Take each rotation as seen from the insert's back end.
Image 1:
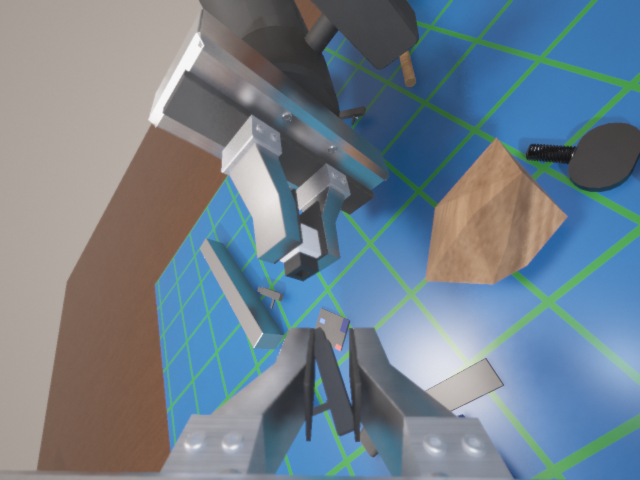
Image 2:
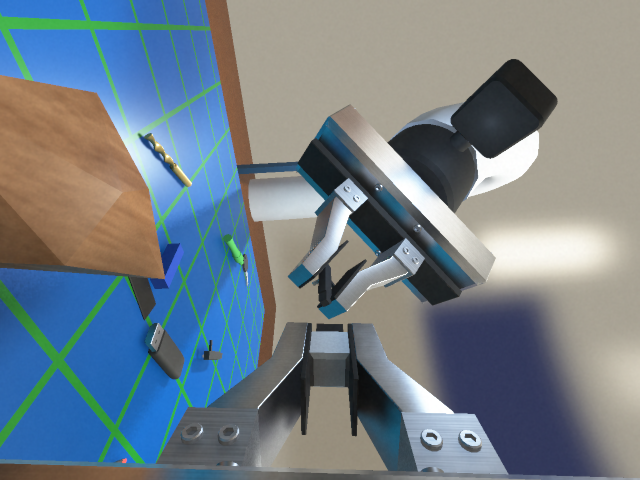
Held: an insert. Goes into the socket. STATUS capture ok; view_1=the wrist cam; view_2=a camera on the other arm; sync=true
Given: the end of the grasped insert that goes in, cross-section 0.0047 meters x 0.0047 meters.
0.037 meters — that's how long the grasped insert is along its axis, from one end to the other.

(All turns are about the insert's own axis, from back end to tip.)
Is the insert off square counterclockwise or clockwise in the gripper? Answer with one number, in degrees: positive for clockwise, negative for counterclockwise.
-16
